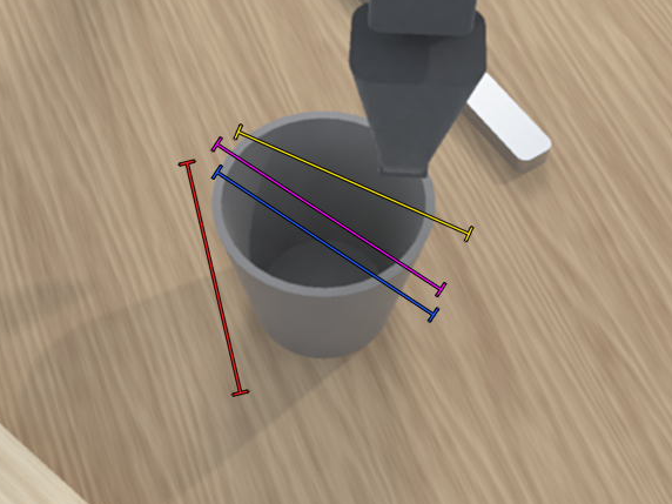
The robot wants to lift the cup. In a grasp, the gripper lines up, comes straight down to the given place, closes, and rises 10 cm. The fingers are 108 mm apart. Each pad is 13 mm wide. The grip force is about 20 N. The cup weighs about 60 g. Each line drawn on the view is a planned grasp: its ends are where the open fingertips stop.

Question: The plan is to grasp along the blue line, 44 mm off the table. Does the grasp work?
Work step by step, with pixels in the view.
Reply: Open fingertips: (217, 172) and (433, 314)
Way in: clear.
The fingers overlap it by 30 mm from their tips.
Width at the pads: 79 mm
Once gripped, the pads press on it head-on.
Weight: about 60 g
Center of mass: (323, 255), 2 mm horizontally from the middle of where it's gripped
The pads can hold that.
Answer: Yes
